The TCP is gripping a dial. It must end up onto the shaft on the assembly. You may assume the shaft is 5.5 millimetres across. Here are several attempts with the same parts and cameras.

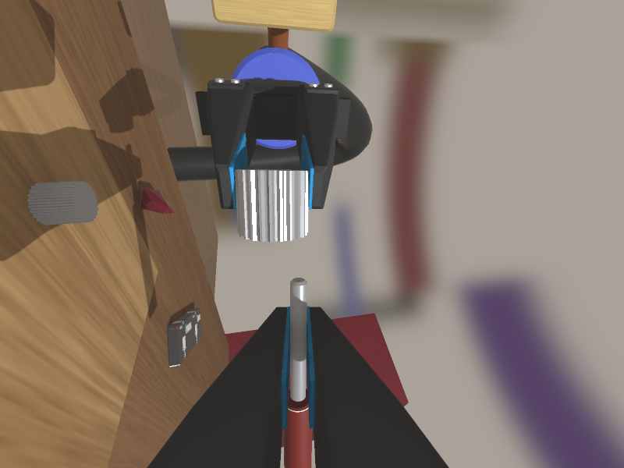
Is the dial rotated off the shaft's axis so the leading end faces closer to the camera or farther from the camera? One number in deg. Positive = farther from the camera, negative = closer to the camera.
0
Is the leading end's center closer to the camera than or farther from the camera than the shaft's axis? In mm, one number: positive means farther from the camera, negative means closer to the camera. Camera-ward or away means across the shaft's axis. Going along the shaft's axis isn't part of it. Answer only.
+6
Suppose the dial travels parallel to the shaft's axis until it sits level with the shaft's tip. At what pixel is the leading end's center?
(274, 273)
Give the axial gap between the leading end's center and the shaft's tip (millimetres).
14 mm

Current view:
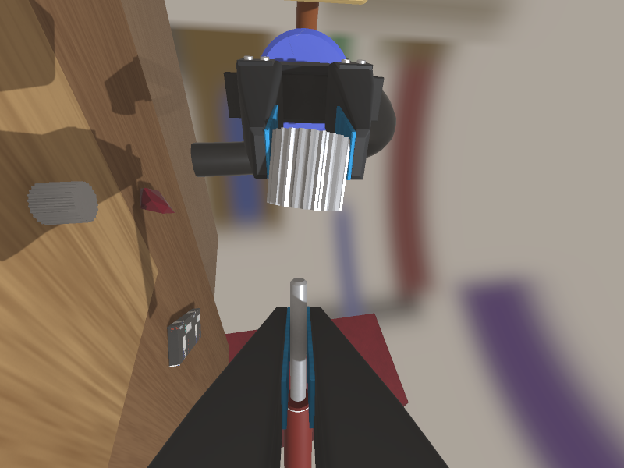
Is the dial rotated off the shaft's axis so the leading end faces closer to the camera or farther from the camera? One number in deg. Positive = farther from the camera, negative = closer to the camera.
-3
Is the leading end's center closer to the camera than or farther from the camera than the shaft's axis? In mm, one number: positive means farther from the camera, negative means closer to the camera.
0
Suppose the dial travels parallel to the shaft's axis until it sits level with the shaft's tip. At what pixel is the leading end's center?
(303, 279)
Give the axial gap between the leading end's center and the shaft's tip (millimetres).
24 mm

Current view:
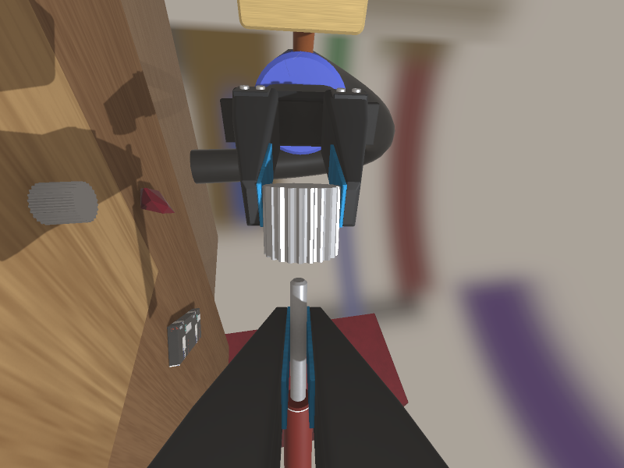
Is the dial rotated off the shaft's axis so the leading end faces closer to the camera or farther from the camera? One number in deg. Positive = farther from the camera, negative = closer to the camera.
0
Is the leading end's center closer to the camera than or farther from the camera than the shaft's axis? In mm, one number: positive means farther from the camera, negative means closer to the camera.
-1
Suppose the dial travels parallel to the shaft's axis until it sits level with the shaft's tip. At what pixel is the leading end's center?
(301, 281)
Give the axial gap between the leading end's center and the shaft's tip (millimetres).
10 mm

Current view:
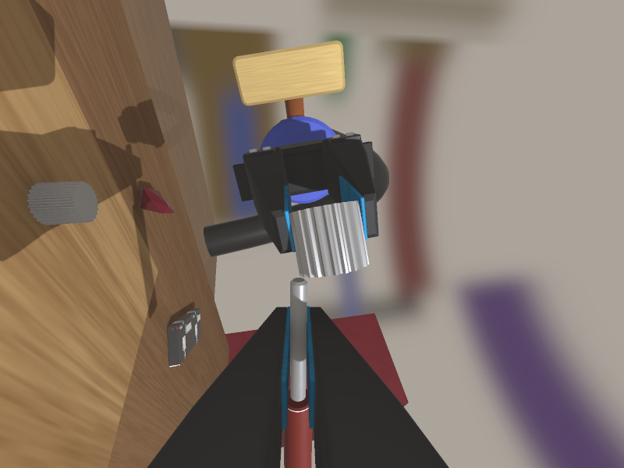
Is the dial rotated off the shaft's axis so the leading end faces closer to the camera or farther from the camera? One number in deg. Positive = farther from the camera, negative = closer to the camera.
-12
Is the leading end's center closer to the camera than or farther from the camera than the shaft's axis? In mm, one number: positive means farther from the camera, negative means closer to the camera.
+2
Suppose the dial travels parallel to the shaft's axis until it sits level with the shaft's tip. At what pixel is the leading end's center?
(333, 278)
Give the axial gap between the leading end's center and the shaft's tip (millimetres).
3 mm

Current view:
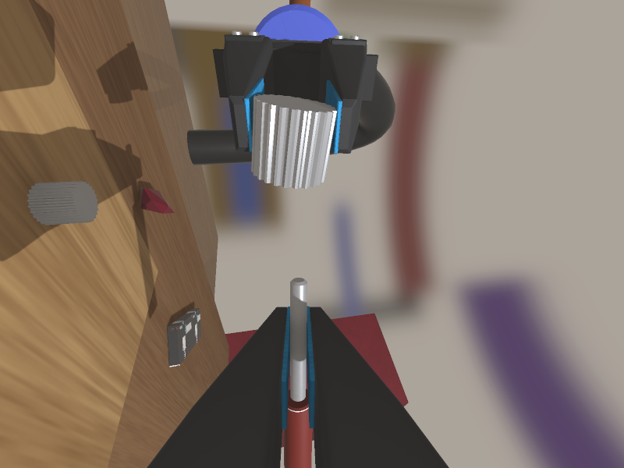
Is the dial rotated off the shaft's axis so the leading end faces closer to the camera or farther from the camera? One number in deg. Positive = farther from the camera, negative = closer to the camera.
+19
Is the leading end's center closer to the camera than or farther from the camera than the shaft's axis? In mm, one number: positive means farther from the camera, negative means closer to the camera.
+5
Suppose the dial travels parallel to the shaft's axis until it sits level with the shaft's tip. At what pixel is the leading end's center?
(289, 274)
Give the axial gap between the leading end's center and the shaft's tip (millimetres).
33 mm

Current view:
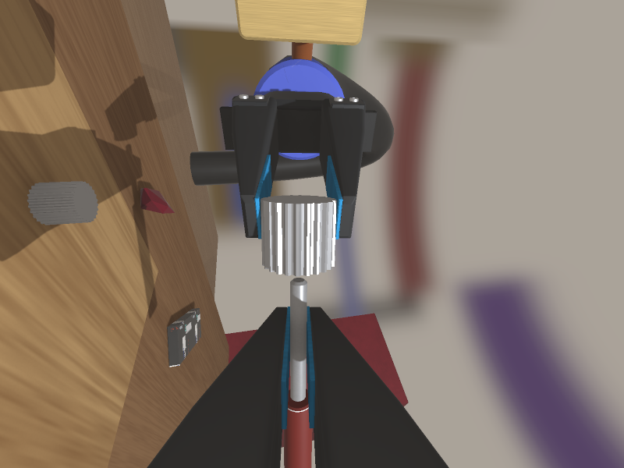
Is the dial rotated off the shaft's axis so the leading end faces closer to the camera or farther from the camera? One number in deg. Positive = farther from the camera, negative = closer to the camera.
0
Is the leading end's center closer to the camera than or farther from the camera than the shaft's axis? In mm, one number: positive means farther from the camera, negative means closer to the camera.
0
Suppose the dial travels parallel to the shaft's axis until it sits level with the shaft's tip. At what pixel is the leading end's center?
(298, 279)
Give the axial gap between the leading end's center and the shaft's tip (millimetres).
6 mm

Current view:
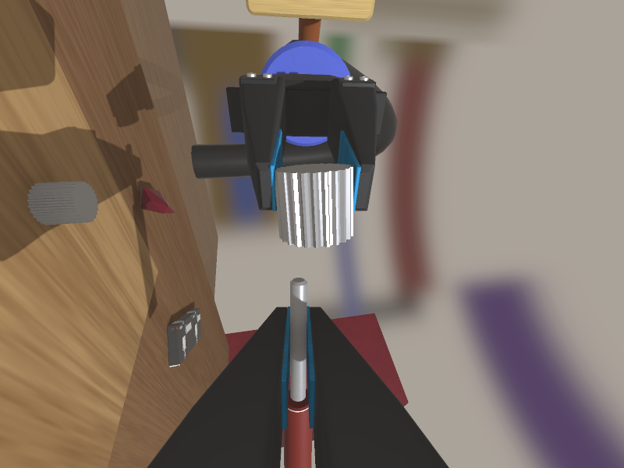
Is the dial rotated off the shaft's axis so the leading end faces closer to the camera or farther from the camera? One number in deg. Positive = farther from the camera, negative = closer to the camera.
+6
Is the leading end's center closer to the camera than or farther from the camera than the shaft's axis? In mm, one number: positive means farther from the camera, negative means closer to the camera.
0
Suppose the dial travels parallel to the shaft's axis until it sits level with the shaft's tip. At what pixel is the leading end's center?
(315, 279)
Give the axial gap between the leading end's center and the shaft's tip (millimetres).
15 mm

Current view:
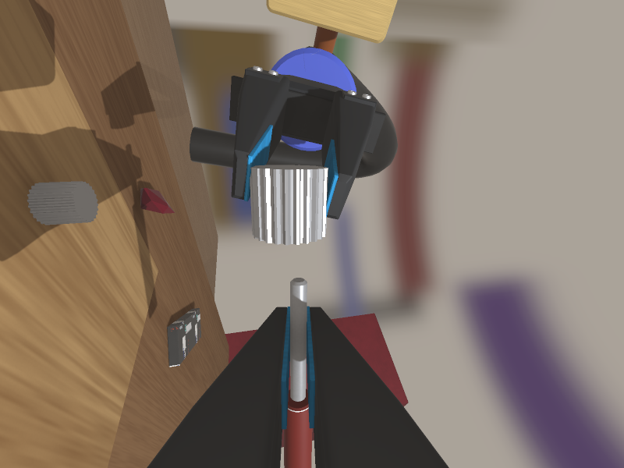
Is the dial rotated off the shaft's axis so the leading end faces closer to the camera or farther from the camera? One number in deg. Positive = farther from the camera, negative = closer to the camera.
+3
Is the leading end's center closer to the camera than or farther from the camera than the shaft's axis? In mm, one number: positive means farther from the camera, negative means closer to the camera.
+1
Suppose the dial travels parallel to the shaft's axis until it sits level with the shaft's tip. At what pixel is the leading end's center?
(289, 278)
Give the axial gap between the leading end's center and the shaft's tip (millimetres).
15 mm
